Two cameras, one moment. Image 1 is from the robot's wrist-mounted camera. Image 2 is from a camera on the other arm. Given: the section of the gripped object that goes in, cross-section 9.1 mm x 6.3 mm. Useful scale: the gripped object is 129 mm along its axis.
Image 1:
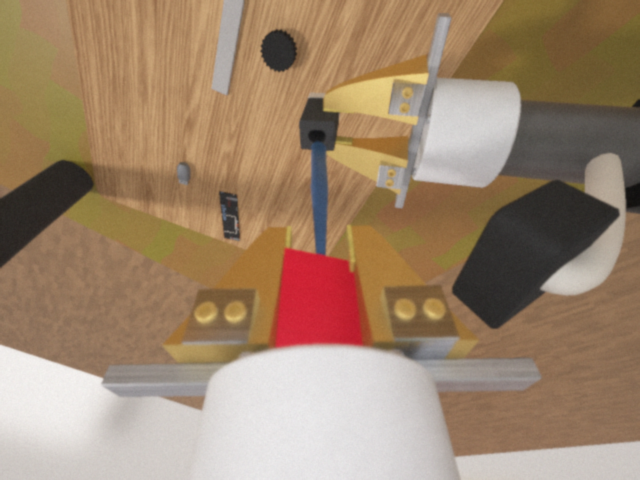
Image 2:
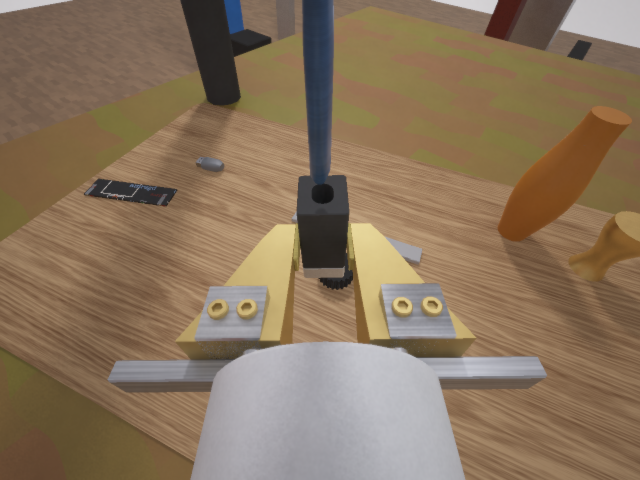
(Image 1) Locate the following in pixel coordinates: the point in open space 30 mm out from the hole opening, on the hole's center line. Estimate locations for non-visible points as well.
(310, 162)
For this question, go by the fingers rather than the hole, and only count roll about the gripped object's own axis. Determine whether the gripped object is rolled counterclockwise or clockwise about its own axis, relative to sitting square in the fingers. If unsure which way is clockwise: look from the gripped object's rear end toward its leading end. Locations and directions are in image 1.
clockwise
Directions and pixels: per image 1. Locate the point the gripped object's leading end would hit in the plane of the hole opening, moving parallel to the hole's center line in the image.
(320, 137)
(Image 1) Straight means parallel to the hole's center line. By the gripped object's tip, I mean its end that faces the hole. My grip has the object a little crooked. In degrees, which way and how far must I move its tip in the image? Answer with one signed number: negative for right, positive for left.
-7°
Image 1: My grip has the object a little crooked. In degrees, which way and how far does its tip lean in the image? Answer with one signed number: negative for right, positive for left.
7°
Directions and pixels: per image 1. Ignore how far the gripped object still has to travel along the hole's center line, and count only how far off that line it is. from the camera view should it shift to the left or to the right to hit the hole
to the left
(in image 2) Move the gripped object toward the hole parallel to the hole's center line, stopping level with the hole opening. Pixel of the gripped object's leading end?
(320, 197)
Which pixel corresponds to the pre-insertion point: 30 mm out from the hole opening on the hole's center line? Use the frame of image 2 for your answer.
(321, 120)
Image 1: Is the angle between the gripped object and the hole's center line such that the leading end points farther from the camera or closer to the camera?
farther
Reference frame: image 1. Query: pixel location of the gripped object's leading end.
(318, 144)
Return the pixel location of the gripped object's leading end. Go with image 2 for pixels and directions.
(320, 179)
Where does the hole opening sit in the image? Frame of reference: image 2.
(322, 193)
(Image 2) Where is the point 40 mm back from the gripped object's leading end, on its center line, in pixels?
(318, 65)
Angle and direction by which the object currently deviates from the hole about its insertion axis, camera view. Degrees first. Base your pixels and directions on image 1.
19° clockwise
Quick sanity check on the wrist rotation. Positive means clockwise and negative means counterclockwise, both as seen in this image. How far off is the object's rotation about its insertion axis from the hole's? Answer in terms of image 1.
19°
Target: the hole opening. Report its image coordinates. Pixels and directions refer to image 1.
(317, 136)
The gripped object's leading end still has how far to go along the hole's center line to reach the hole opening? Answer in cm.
0.89 cm
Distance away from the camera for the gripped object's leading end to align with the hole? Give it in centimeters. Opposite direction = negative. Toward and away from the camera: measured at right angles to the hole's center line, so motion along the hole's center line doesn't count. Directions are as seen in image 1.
-0.01
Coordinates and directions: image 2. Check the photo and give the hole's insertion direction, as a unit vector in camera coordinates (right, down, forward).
[0.02, 0.62, 0.78]
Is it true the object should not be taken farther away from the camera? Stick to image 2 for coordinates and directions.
No
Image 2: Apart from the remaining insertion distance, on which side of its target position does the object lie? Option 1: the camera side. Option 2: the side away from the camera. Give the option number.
1
